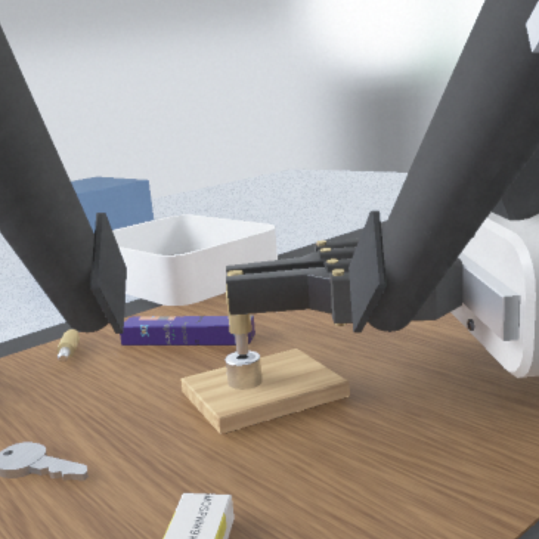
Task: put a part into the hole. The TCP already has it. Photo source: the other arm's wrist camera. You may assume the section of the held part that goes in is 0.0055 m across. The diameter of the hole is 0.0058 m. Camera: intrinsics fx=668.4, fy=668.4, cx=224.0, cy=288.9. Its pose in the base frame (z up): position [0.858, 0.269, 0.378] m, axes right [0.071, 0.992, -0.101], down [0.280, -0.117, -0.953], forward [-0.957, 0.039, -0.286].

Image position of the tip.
[243, 354]
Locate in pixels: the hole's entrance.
[242, 357]
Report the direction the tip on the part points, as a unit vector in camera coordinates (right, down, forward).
[0.10, 0.96, 0.25]
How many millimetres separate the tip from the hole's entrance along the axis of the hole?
1 mm
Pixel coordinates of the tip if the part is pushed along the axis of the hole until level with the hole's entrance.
[243, 356]
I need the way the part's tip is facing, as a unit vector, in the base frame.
[0.04, 0.00, -1.00]
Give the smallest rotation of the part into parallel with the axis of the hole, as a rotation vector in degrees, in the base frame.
[0, 2, 0]
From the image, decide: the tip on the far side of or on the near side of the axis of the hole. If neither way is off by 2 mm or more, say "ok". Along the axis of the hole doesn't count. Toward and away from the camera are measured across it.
ok
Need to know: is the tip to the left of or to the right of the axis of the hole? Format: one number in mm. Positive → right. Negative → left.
0
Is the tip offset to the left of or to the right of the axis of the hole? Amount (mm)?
0 mm
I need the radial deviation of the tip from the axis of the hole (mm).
1
